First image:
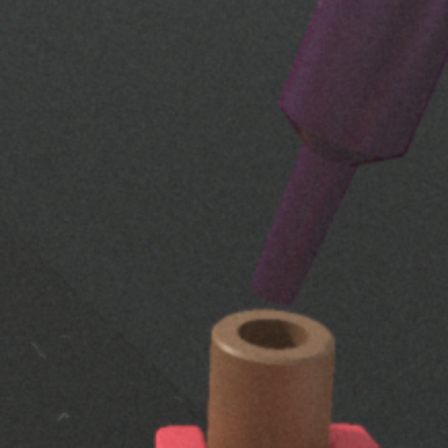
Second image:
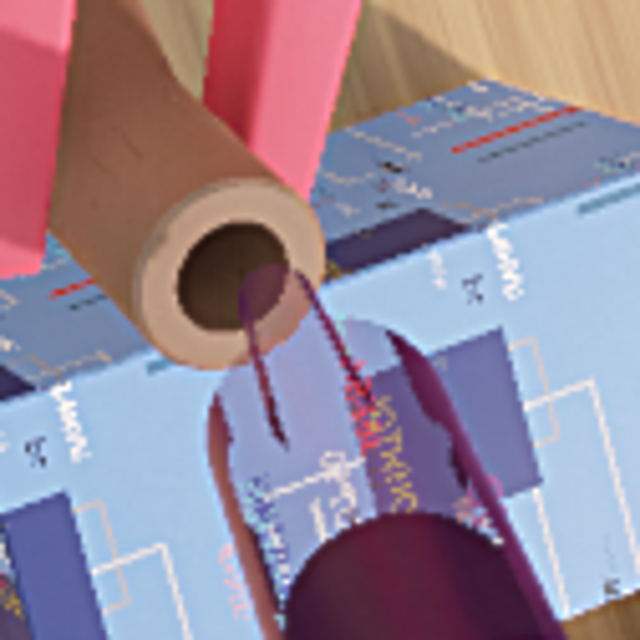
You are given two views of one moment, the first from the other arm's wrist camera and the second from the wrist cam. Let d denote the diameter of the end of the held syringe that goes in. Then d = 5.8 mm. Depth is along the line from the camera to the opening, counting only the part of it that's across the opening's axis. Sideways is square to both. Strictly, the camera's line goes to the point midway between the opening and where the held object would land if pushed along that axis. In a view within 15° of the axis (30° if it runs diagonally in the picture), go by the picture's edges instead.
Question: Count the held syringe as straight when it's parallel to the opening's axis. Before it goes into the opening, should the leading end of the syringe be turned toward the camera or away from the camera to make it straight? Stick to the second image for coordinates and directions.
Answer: toward

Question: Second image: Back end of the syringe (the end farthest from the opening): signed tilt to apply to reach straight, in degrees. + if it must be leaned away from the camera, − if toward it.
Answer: 16°

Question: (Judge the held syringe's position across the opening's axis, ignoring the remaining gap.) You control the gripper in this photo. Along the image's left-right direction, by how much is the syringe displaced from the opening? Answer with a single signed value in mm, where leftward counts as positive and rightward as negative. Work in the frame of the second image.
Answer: -0.9 mm

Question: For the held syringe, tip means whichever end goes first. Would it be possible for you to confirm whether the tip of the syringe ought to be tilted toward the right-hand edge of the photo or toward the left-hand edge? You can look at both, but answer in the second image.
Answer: It ought to be tilted toward the left-hand edge.
